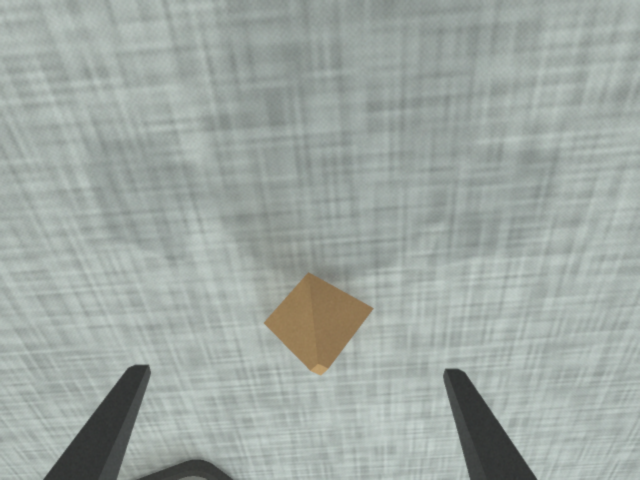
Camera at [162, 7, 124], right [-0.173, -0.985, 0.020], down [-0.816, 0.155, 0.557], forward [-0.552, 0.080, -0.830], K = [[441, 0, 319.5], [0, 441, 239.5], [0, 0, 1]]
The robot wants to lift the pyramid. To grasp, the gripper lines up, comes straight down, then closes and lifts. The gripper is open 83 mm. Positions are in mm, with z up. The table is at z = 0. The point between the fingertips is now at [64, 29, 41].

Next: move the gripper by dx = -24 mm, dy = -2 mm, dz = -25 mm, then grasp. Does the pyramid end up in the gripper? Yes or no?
No

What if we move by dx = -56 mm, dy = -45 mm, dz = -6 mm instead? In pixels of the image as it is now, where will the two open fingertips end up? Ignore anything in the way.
[339, 440] and [568, 441]
